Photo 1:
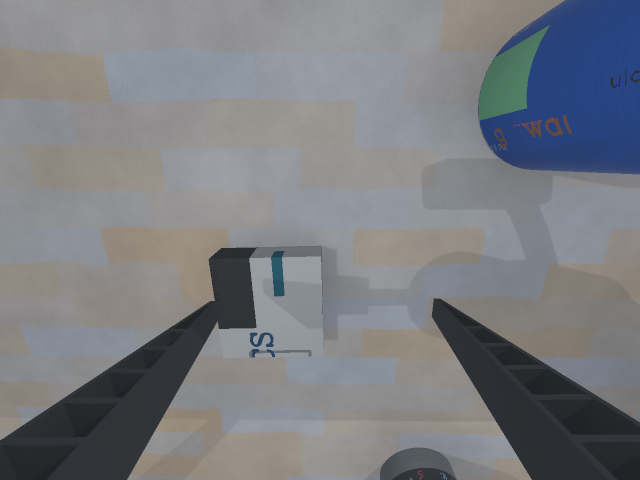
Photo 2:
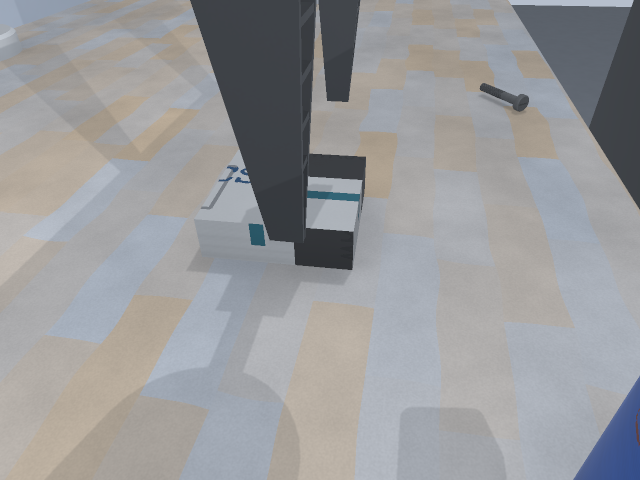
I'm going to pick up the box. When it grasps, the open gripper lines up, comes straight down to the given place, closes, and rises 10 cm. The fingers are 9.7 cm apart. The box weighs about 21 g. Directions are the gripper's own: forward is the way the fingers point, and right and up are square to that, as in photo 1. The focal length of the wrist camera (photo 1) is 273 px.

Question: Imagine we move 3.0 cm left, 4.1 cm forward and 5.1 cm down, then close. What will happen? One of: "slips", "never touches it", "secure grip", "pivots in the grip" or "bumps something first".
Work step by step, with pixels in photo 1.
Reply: Open fingertips: (204, 347) and (353, 346)
Their height above the table: 1.3 cm
Way in: clear.
The fingers overlap it by 0.7 cm from their tips.
Width at the pads: 6.3 cm
Once gripped, the pads press on it head-on.
Weight: about 21 g
Center of mass: (272, 301), 3.1 cm horizontally from the middle of where it's gripped
The pads can hold that.
Answer: secure grip

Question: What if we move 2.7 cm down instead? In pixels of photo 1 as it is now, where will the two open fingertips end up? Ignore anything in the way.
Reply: (224, 359) and (427, 357)

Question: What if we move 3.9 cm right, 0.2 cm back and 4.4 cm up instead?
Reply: (299, 213) and (544, 209)

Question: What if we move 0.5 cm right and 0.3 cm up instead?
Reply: (227, 304) and (443, 302)

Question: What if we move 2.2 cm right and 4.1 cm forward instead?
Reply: (280, 273) and (444, 271)

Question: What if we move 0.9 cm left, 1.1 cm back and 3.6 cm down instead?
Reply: (198, 393) and (413, 391)

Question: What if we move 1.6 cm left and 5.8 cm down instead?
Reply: (200, 411) and (389, 410)

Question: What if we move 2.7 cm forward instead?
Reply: (235, 284) and (413, 282)
